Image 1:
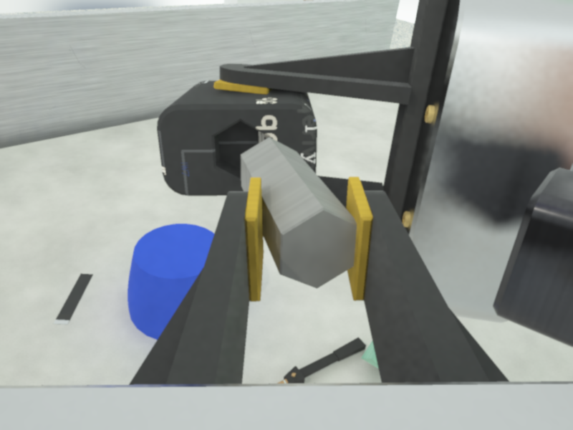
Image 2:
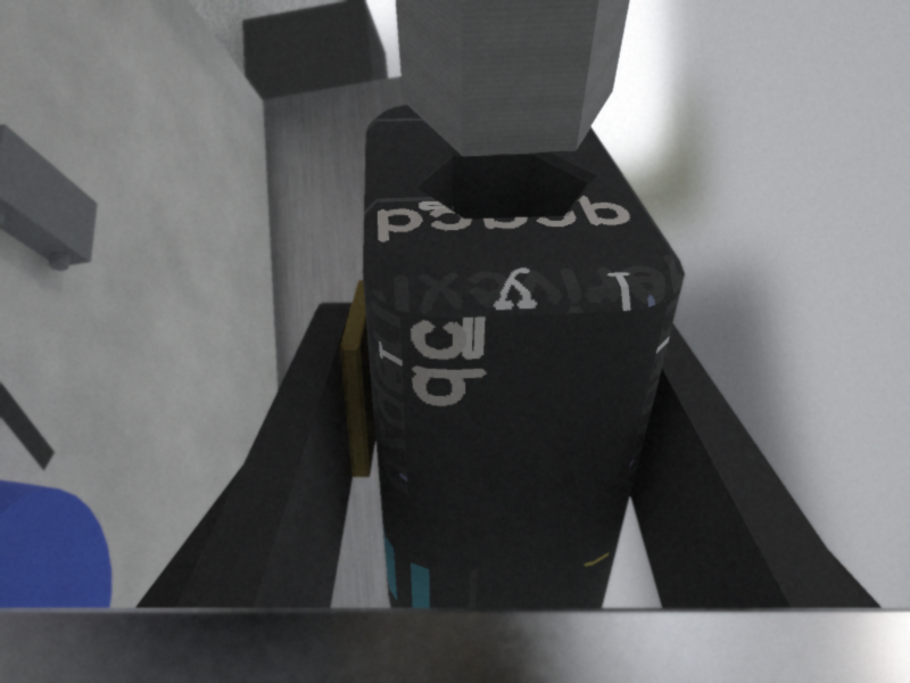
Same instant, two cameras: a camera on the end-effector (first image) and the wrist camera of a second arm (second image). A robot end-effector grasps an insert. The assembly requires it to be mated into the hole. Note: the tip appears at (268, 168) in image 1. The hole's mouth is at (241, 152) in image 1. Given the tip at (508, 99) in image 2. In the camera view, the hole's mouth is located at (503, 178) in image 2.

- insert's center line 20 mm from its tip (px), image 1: (286, 196)
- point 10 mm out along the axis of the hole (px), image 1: (238, 162)
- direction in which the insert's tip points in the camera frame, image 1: [-0.25, -0.44, 0.86]
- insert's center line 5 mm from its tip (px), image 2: (511, 44)
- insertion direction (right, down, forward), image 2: [-0.01, 0.79, 0.61]
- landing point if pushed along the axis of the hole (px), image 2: (501, 216)
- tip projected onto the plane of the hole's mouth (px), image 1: (269, 156)
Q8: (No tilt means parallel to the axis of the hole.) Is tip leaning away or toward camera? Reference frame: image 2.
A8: away
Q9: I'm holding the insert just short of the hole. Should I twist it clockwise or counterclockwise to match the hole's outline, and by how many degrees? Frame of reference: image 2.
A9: Counterclockwise, 2 degrees.
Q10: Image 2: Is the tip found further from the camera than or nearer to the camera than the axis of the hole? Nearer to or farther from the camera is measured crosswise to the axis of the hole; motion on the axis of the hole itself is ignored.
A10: nearer
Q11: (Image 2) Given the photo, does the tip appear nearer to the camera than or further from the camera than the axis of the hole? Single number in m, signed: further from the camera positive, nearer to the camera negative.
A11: -0.0086
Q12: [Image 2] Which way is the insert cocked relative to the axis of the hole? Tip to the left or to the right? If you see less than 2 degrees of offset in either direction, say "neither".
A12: neither
